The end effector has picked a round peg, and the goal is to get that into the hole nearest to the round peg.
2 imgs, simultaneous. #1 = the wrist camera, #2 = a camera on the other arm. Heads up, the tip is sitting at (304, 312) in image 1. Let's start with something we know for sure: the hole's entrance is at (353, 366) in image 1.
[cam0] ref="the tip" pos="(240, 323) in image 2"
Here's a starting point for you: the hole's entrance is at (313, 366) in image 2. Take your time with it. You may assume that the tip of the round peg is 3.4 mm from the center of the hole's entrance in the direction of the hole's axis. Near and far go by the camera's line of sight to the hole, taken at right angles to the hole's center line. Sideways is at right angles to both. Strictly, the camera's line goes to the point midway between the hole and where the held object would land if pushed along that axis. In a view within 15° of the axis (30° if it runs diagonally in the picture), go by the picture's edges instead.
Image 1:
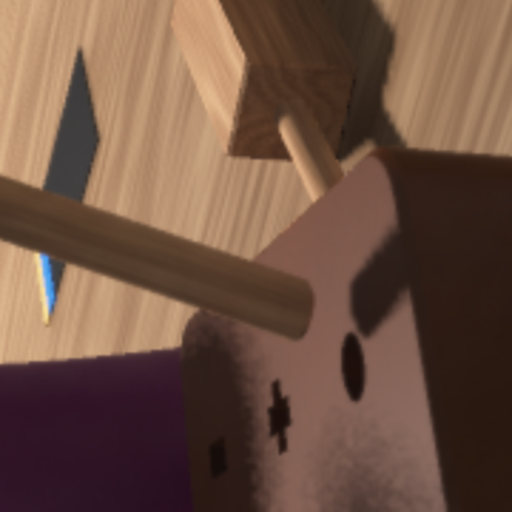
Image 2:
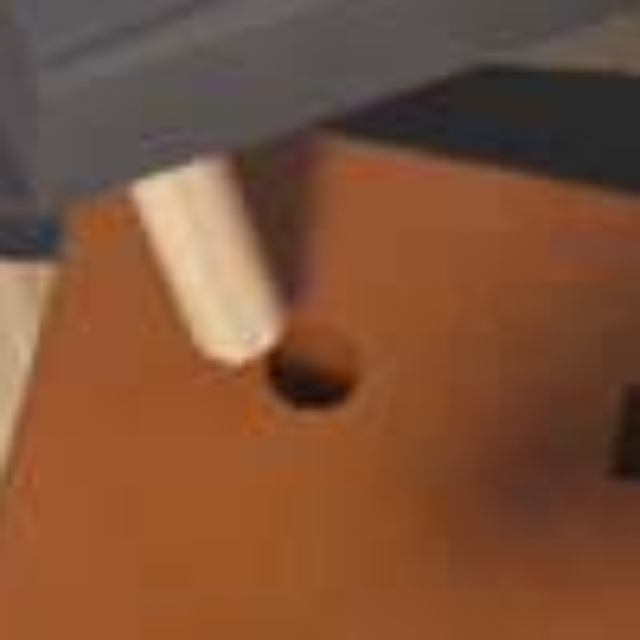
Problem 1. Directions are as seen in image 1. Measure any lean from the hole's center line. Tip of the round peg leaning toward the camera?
Yes
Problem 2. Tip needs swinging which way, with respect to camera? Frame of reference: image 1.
Away from the camera.
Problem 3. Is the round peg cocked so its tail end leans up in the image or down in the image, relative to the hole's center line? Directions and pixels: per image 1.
up
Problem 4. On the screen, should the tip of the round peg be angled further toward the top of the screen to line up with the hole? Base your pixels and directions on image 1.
Yes
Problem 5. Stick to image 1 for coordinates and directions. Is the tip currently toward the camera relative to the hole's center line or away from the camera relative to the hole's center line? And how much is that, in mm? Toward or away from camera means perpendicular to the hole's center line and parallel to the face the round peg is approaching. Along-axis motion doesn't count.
away, 1.1 mm
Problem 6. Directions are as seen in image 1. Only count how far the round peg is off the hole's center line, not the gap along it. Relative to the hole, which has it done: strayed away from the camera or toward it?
away
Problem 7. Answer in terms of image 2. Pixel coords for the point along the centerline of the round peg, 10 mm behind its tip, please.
(198, 222)
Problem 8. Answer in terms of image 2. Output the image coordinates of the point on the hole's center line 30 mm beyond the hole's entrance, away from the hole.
(335, 82)
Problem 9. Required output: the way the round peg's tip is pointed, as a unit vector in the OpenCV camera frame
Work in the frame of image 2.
[0.24, 0.40, 0.88]
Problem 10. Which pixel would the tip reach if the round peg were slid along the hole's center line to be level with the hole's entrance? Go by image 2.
(239, 352)
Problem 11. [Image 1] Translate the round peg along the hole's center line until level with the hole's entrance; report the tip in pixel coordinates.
(345, 315)
